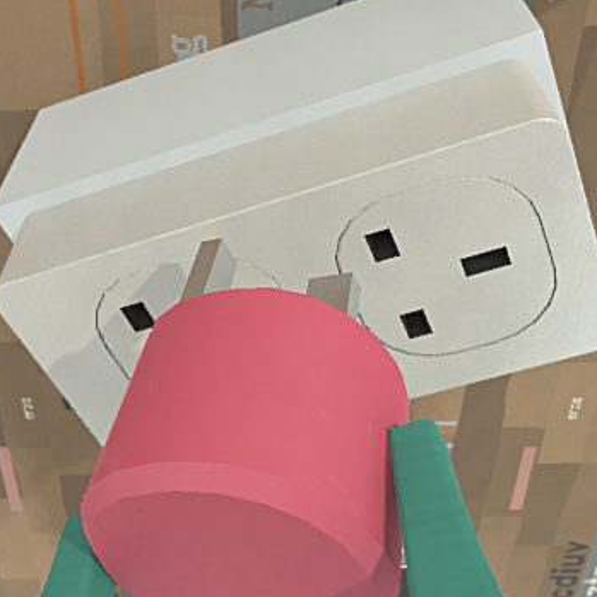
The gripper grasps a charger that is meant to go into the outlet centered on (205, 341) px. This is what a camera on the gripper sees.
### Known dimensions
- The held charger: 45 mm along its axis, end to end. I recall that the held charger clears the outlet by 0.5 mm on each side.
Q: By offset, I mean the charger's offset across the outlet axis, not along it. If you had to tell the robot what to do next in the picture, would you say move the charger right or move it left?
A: I'd say move it left.
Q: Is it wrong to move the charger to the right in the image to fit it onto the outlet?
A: Yes
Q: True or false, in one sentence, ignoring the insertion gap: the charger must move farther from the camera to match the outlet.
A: True, it must move farther from the camera.
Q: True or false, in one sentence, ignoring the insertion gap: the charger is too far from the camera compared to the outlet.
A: False, it is not too far from the camera.
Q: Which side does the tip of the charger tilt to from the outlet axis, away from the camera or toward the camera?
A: Toward
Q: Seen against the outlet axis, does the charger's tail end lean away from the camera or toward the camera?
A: Away
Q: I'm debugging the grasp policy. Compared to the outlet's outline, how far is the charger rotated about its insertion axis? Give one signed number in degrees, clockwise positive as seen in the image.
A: -2°
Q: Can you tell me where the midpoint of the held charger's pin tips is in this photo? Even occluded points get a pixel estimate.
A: [295, 287]
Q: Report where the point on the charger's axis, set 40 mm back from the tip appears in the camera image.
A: [241, 530]
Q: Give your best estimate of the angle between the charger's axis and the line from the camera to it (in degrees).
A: 50°
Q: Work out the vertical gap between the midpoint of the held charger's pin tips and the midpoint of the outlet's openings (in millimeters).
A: 10.6 mm
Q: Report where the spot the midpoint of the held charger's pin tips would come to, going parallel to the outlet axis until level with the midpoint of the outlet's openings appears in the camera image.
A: [293, 244]
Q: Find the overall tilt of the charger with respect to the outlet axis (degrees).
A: 12°
